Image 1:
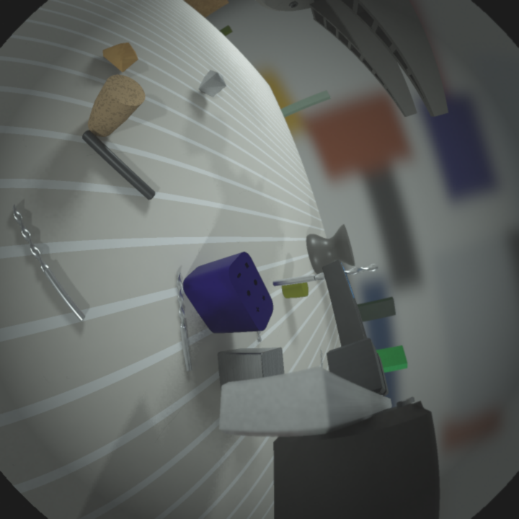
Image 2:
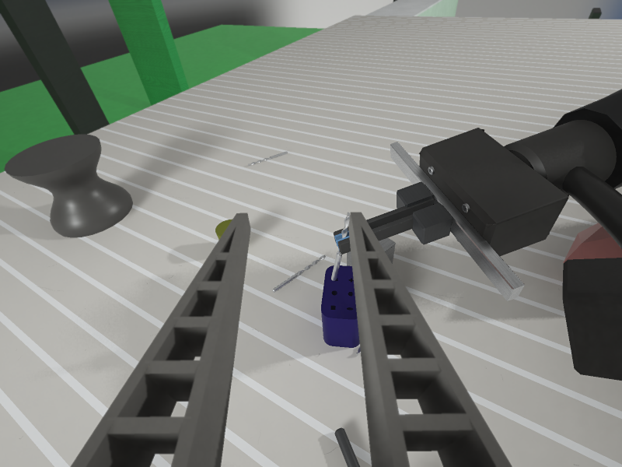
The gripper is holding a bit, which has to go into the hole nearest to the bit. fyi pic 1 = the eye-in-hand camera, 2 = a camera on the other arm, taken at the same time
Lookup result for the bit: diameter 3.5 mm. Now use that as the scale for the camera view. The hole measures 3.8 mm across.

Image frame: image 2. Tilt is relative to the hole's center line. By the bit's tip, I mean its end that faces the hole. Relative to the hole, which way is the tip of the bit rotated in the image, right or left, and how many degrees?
Left, 9 degrees
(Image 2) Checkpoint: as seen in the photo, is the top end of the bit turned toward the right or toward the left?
right
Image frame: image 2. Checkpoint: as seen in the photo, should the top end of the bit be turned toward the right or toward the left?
left
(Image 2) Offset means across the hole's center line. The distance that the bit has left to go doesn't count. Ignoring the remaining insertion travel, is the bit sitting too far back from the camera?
Yes.
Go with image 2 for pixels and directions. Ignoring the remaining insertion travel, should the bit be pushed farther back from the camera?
No.
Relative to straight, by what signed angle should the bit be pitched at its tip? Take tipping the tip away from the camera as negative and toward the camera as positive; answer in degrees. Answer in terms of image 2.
+2°
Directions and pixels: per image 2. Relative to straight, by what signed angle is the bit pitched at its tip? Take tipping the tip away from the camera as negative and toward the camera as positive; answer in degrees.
-2°
